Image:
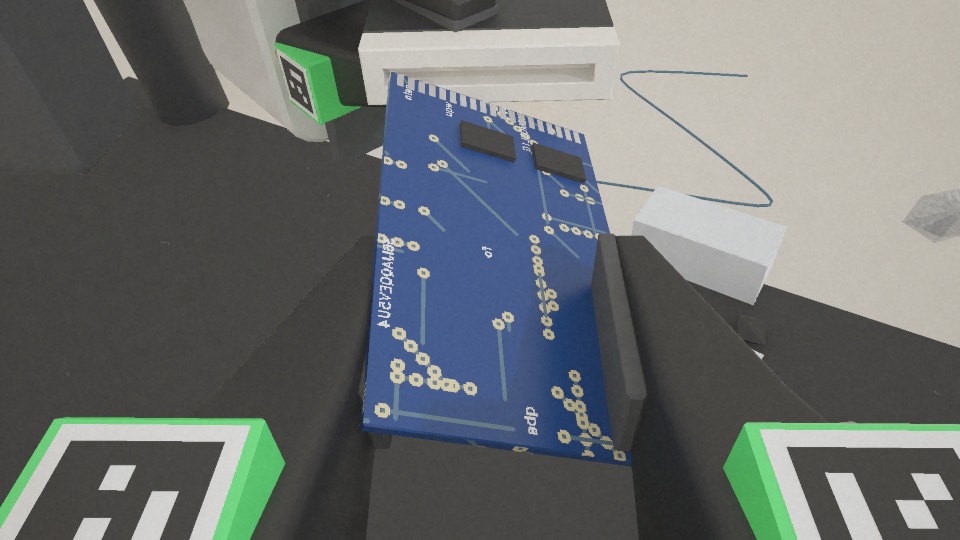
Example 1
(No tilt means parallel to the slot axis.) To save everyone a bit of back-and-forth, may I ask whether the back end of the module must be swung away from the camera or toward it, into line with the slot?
Toward

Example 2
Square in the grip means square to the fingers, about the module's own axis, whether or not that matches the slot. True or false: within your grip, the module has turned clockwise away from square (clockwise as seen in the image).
True

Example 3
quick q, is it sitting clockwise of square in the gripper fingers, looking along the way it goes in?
yes

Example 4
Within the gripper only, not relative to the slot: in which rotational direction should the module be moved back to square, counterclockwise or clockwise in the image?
Counterclockwise

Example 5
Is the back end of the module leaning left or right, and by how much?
Right, 3°

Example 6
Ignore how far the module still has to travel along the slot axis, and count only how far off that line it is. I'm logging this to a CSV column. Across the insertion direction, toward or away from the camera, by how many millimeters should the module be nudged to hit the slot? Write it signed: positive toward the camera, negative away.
1.1

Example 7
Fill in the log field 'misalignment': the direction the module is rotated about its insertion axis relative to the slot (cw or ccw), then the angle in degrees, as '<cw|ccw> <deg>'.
cw 24

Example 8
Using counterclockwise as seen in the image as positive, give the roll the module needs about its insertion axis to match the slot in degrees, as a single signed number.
24

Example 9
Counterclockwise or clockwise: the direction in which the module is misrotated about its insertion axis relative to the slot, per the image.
clockwise
